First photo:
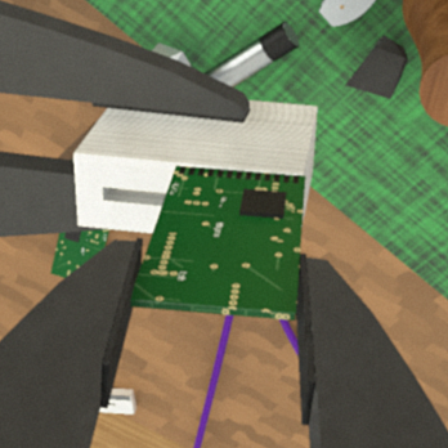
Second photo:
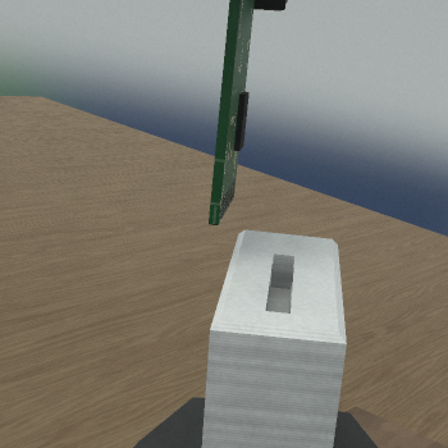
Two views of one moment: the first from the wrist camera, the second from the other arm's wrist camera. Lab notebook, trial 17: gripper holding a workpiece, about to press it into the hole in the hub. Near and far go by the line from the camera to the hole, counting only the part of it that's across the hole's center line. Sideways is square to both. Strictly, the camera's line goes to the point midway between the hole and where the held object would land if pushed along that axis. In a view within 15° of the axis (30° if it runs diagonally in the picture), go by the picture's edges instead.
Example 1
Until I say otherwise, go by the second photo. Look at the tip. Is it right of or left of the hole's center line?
Left
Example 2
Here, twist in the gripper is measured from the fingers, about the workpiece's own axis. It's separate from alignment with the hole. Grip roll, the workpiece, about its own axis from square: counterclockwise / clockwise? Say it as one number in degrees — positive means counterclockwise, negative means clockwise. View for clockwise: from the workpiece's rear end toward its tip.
+3.1
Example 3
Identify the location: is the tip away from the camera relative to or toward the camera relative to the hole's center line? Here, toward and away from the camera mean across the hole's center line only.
Away
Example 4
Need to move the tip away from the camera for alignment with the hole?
No
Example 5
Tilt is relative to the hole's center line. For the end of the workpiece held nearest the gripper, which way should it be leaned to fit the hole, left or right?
left
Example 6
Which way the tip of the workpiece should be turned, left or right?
It should be turned to the right.
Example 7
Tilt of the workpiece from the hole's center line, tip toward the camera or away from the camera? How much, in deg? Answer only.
Toward, 3.2 deg
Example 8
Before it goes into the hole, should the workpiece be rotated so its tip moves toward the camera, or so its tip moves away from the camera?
It should be rotated so its tip moves away from the camera.
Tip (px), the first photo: x=240, y=173
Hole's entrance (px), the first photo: x=166, y=199
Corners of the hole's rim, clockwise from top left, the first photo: x=102, y=186, x=232, y=199, x=231, y=213, x=102, y=200
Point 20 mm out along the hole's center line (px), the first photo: x=145, y=243
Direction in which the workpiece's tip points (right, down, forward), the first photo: [0.06, -0.49, 0.87]
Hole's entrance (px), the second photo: x=281, y=280
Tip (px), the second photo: x=222, y=210
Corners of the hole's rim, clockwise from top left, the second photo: x=273, y=253, x=294, y=256, x=290, y=313, x=265, y=311
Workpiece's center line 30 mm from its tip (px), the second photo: x=240, y=24
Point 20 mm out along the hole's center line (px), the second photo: x=294, y=152
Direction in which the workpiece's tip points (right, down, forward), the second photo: [-0.13, 0.93, 0.34]
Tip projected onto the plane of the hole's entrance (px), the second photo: x=219, y=244
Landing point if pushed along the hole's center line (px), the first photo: x=244, y=161
